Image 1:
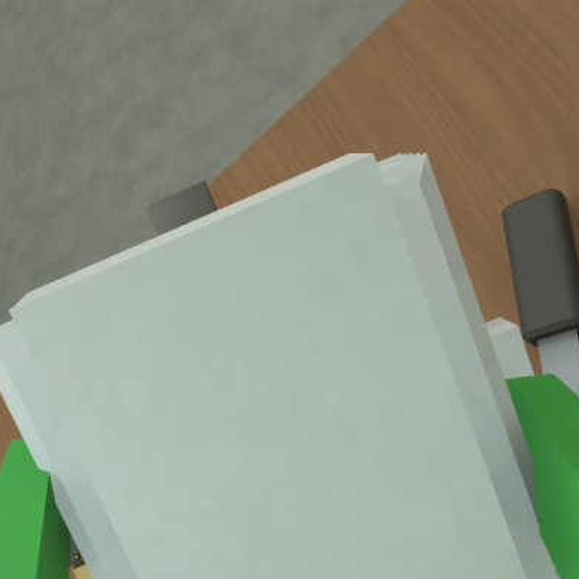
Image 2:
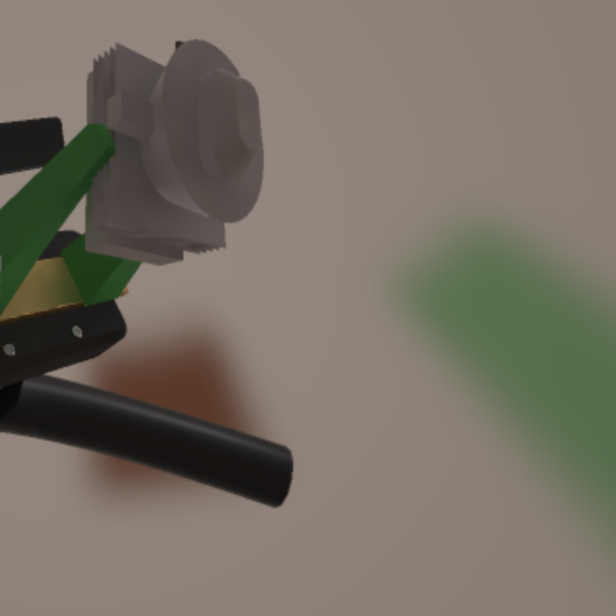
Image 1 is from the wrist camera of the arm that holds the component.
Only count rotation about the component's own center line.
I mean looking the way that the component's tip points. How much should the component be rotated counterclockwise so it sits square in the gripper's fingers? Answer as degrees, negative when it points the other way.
-16
